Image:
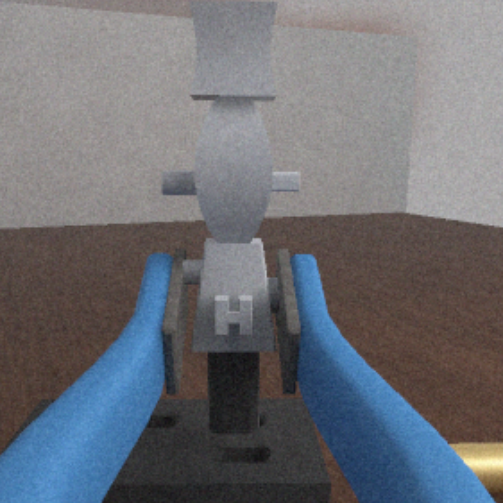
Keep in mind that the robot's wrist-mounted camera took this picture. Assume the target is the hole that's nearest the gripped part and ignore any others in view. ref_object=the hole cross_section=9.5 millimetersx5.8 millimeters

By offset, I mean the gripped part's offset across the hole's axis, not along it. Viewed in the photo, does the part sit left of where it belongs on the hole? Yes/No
Yes
